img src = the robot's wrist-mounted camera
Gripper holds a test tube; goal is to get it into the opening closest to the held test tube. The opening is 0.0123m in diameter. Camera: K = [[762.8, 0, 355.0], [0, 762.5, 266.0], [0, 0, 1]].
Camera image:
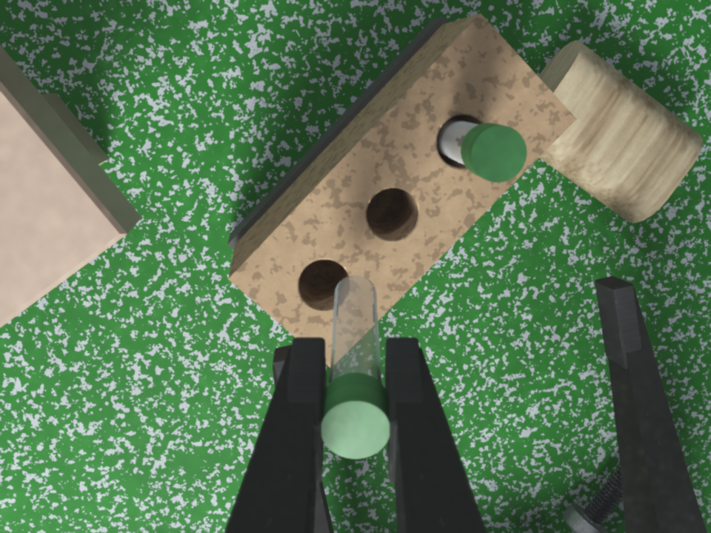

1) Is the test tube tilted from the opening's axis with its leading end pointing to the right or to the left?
right
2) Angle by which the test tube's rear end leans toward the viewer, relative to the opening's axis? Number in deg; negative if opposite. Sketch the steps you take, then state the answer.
Leading end at (355, 292)
50 mm back along its center line: (355, 424)
If it were straight, that would be at (390, 379)
The difference has a component of 34.7 px away from the viewer
At about 5.73 px/mm, that's 34.7 / 5.73 = 6.1 mm
Its rear end leans asin(6.1 / 50) = 7° that way, so its leading end points toward the viewer
Answer: -7
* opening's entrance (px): (324, 284)
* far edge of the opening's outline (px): (332, 308)
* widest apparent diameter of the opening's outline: 52 px
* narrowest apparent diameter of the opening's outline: 49 px
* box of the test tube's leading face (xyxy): [336, 275, 374, 309]
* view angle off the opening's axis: 16 deg
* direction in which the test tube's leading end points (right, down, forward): [0.00, -0.40, 0.92]
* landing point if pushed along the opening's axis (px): (349, 278)
